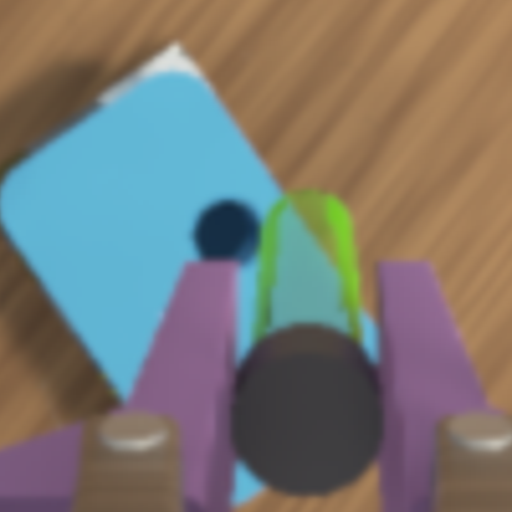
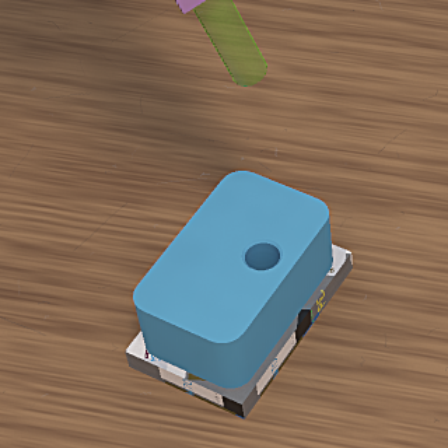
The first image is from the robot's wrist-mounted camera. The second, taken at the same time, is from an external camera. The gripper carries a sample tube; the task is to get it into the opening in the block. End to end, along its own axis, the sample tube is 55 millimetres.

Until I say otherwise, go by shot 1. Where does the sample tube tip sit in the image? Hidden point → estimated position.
(307, 231)
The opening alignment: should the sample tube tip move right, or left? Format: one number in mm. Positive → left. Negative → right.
2
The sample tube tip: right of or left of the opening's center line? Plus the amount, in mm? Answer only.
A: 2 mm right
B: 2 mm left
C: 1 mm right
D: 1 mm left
A
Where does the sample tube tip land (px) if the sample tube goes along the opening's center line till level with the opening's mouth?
(237, 211)
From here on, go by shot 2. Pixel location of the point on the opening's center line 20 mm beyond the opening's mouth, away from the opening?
(256, 217)
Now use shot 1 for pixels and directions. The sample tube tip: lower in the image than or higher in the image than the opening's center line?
higher
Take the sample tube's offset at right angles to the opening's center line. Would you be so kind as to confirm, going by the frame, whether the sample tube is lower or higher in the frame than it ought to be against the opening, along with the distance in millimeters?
Higher, 4 mm
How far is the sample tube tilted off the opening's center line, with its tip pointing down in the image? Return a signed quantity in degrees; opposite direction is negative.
-15
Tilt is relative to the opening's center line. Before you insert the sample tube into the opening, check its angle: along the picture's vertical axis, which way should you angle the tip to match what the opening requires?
Down
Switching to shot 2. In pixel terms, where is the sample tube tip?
(251, 74)
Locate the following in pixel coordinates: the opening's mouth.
(262, 254)
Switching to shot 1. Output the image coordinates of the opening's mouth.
(228, 235)
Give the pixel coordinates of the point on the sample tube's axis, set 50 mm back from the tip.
(307, 400)
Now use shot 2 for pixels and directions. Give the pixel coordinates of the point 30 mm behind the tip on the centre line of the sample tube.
(211, 2)
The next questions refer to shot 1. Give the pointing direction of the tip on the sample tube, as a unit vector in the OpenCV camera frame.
[0.00, -0.19, 0.98]
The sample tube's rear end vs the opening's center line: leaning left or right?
left
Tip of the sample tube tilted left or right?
Right
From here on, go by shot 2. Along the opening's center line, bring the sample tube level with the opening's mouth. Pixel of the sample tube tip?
(274, 253)
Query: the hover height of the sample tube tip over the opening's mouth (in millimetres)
86 mm
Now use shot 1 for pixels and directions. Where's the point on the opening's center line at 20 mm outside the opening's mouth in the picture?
(239, 240)
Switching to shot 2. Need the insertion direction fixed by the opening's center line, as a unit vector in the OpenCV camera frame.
[0.03, 0.56, 0.83]
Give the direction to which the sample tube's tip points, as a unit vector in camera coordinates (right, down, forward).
[0.33, 0.53, 0.78]
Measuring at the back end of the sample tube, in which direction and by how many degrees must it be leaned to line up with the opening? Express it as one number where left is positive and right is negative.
-17°
